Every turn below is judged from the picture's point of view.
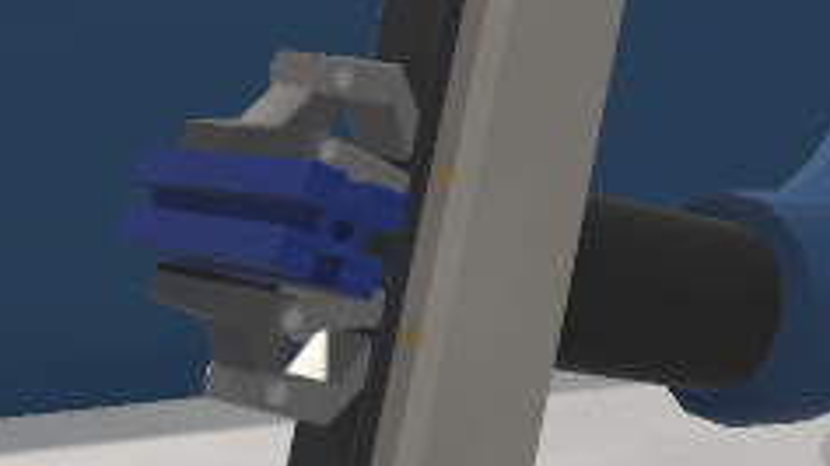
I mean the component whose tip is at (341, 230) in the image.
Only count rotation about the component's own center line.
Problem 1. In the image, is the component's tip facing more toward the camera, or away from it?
toward
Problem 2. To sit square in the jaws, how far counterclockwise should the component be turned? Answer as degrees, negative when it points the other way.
10
